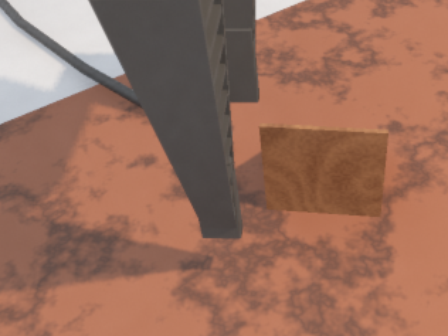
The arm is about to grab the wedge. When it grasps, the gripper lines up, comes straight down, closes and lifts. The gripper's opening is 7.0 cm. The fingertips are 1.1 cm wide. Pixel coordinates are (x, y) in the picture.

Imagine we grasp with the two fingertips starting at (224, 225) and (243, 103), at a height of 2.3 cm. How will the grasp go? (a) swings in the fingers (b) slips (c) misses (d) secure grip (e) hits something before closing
c
